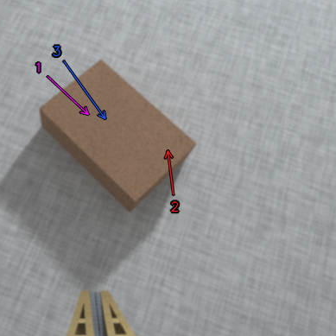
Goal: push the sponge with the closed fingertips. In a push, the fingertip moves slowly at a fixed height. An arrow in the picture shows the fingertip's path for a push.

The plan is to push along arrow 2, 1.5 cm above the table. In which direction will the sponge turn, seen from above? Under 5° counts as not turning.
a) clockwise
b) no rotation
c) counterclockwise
c
